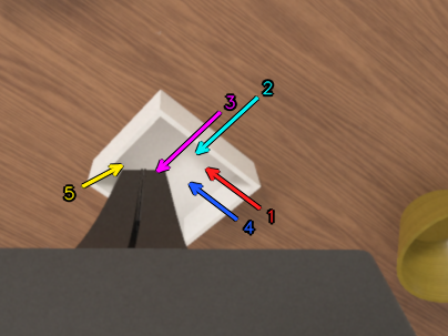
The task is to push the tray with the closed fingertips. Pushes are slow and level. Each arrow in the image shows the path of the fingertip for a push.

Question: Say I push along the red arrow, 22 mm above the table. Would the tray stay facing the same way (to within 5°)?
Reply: No

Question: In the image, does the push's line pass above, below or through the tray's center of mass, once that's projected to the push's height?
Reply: Above it

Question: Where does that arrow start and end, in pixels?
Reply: From [259, 207] to [207, 169]
